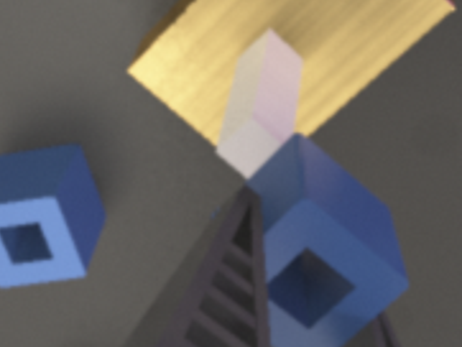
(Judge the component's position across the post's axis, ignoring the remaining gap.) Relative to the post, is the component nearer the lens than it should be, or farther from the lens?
Farther
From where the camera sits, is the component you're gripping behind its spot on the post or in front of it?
Behind
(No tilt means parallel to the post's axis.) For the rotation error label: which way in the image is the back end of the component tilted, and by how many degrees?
Right, 5°
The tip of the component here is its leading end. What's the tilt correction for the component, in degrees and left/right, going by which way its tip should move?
5° right
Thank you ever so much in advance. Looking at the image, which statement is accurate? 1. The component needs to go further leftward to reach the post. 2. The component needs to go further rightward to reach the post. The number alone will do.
1
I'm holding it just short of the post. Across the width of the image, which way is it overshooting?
To the right.
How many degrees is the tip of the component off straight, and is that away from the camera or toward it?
7°, away from the camera
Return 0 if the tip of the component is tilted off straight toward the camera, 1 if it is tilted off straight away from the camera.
1
